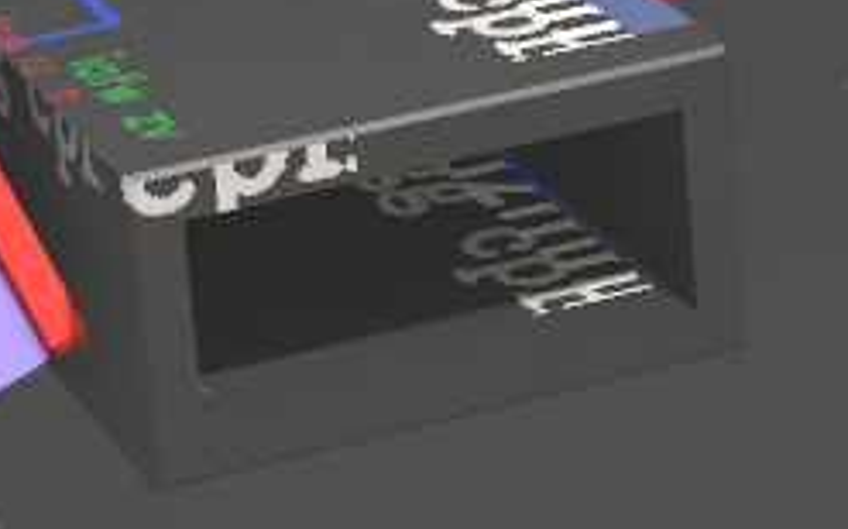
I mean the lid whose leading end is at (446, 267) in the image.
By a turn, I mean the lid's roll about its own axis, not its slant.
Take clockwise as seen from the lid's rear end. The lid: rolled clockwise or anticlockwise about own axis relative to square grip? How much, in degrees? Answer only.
anticlockwise, 17 degrees
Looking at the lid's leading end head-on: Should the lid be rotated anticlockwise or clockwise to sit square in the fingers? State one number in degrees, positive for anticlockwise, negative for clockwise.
17
